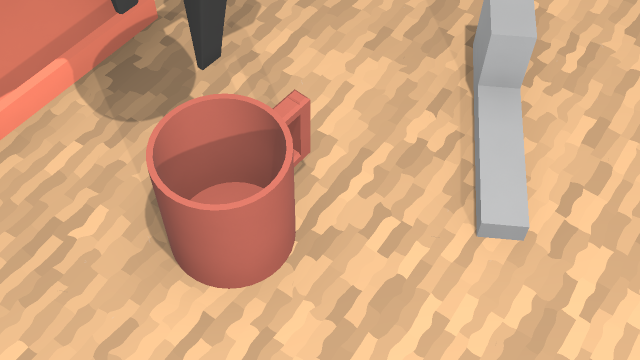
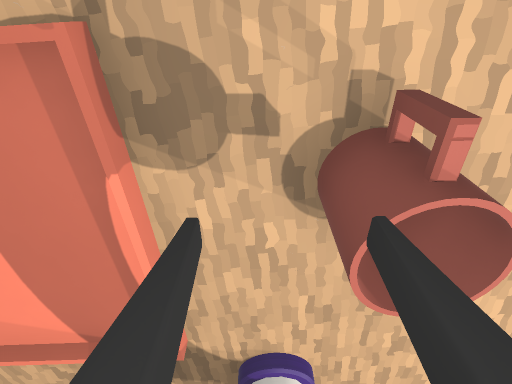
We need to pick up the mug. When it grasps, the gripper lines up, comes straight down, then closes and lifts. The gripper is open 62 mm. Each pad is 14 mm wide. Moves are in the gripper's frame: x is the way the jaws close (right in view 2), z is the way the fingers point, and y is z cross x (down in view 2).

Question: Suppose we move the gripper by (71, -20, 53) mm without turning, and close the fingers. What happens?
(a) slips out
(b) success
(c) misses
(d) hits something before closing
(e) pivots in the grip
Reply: b

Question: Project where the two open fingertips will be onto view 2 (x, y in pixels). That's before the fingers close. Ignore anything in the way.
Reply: (359, 129) and (487, 127)
